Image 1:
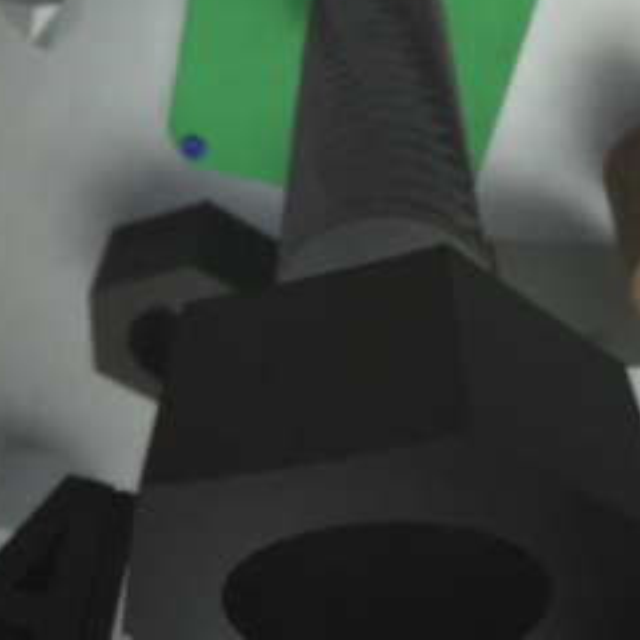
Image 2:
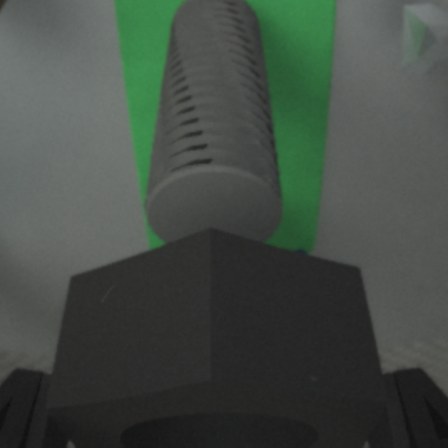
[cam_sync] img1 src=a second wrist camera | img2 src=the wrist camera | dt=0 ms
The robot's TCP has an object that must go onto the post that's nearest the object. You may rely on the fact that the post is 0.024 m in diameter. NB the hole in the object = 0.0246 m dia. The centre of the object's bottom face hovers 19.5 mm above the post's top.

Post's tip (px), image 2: (213,218)
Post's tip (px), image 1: (383,294)
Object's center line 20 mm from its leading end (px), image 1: (387,605)
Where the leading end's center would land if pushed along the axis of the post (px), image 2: (218,222)
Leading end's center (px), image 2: (217,316)

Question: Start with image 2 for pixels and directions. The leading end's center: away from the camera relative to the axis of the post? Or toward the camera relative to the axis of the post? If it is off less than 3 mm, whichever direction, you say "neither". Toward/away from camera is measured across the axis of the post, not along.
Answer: neither
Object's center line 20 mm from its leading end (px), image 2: (219,441)

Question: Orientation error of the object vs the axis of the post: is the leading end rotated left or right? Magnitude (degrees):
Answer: Left, 1°
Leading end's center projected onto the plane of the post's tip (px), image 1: (380,285)

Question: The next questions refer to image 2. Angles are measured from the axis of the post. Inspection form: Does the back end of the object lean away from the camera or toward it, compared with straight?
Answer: The back end leans 3° away from the camera.

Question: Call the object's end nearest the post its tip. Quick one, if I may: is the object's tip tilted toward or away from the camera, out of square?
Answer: Toward
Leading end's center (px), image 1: (382,424)
